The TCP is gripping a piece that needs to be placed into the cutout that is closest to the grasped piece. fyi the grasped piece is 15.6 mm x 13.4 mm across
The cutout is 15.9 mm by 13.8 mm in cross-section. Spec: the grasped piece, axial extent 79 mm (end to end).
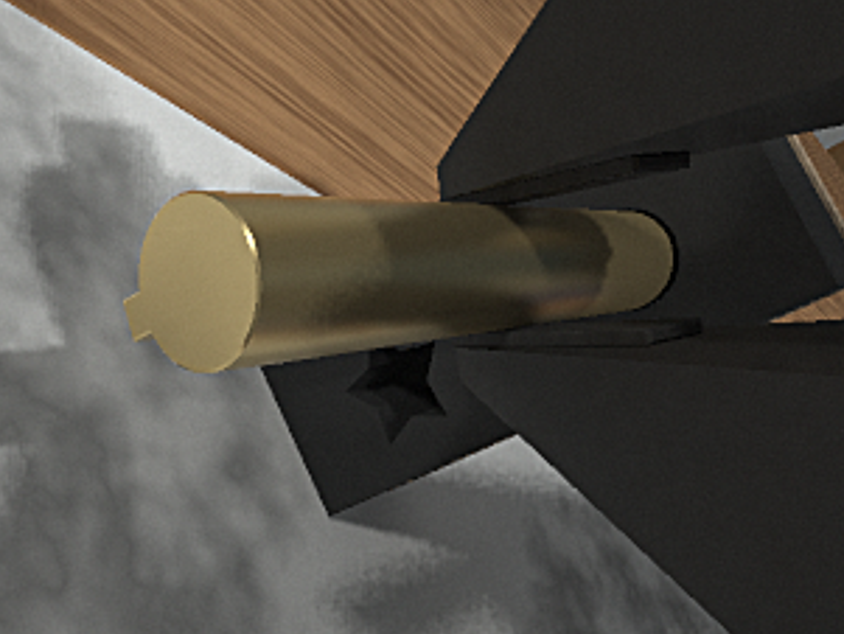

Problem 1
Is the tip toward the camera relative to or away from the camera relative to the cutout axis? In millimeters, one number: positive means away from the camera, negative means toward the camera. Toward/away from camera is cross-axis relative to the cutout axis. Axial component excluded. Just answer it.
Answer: 0.1
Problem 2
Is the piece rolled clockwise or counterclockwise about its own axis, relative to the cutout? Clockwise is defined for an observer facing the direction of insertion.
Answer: clockwise
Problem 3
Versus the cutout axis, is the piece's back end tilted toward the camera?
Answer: no
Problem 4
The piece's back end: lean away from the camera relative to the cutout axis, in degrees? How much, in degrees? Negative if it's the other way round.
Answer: 4.2
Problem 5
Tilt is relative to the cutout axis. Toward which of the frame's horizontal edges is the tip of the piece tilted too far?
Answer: Toward the bottom edge
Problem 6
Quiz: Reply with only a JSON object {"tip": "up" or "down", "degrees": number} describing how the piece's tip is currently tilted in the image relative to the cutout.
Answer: {"tip": "down", "degrees": 2.7}
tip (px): (623, 261)
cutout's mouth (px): (625, 260)
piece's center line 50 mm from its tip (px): (416, 272)
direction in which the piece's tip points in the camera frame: [0.68, -0.14, 0.72]
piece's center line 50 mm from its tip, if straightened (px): (452, 291)
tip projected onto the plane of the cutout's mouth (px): (624, 261)
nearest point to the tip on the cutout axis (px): (623, 261)
